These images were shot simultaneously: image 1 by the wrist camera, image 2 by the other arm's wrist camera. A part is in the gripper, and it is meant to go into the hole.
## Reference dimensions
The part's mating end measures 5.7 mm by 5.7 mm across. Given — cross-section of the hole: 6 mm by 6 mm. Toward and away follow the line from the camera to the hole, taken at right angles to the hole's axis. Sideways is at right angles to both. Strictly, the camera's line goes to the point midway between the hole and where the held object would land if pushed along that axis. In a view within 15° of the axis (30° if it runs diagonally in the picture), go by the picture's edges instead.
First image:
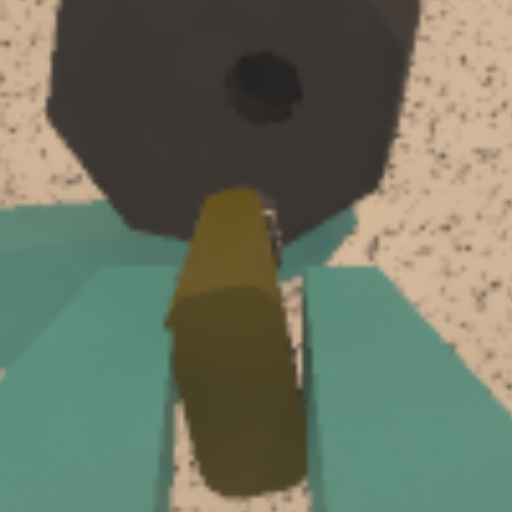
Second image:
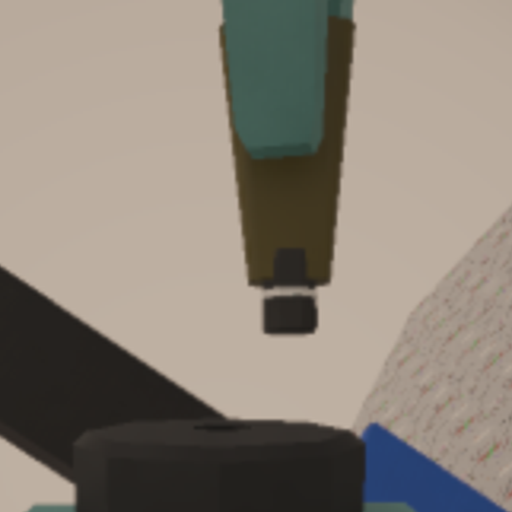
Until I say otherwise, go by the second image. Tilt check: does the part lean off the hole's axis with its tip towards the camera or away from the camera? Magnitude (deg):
towards, 10°
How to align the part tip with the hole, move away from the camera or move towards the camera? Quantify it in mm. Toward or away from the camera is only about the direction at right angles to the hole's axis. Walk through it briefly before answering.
The second image: tip at (289, 332), hole at (223, 427)
The first image: tip at (240, 221), hole at (263, 89)
Let g be the gap along the axis, d the offset away from the second image's camera, and s the offset to the right in the second image
s ≈ 7.2 mm
In the second image it looks 10.1 mm out along the axis: 0.99 g + 0.1 d = 10.1
In the first image it looks 3.2 mm across the axis (right is positive): 0.79 d + 0.61 s = 3.2
Solving: g = 10.4 mm, d = -1.5 mm
Answer: away, 1.5 mm
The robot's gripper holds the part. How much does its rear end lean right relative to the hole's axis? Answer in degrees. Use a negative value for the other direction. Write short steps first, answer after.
Tip at (289, 332)
10 mm back along its center line: (288, 238)
If it were straight, that would be at (290, 235)
The difference has a component of 1.0 px left
At about 9.48 px/mm, that's 1.0 / 9.48 = 0.1 mm
Its rear end leans asin(0.1 / 10) = 1° that way, so its tip points right
Answer: -1
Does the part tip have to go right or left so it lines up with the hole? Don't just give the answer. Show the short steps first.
Tip at (289, 332), hole at (223, 427)
Gap along the axis ≈ 10.3 mm
Pushed straight in, it lands at (289, 428)
Its miss has a component of 66.1 px right
Scale that way ≈ 9.23 px/mm
Offset = 66.1 / 9.23 = 7.2 mm
Answer: left
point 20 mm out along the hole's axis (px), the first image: (217, 177)
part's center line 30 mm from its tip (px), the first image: (239, 381)
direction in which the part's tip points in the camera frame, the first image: [-0.02, -0.38, 0.92]
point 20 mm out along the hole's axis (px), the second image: (222, 239)
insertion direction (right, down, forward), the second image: [0.00, 0.99, 0.17]
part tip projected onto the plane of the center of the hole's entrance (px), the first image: (262, 173)
